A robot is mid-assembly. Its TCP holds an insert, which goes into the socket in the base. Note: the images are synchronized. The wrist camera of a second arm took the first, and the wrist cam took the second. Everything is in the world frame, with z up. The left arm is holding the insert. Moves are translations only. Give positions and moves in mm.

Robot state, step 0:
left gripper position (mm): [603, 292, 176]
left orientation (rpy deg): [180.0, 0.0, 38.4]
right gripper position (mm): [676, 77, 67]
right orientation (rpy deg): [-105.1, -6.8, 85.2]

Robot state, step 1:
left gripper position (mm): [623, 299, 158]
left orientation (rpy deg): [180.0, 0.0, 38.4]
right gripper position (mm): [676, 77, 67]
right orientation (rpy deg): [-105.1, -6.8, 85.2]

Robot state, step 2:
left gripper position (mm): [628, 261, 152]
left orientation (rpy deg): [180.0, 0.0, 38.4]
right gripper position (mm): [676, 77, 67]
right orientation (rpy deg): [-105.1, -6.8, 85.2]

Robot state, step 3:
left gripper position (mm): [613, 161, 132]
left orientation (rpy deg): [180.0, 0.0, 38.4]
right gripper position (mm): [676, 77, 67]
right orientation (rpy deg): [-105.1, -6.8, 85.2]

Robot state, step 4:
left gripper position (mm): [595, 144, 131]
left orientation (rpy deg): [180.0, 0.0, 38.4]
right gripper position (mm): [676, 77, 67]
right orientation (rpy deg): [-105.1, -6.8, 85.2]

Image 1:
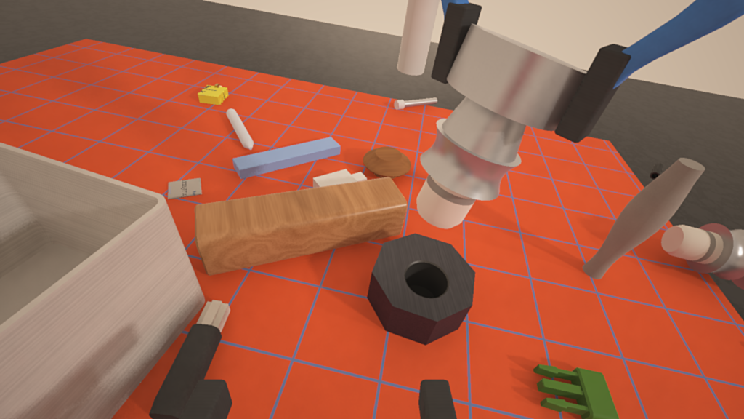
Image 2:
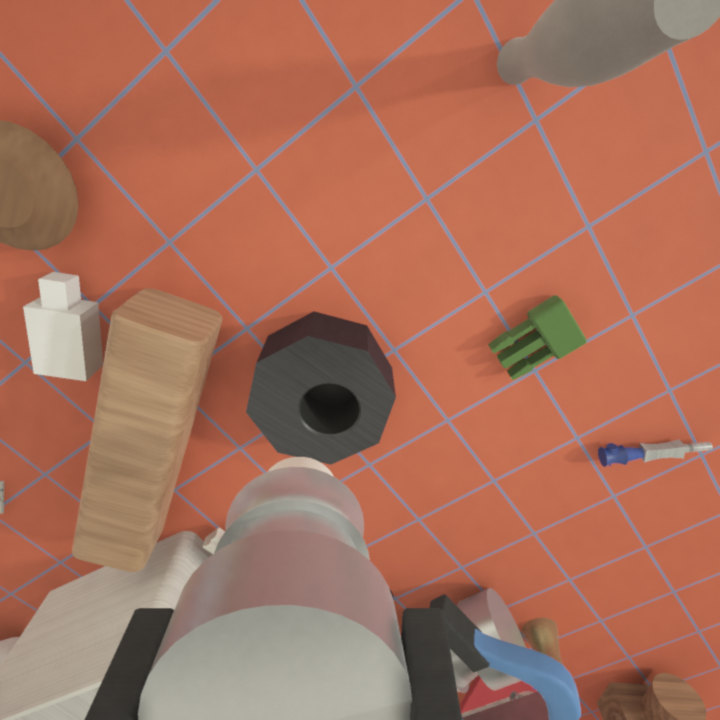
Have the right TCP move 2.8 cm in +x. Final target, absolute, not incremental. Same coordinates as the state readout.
[704, 77, 67]
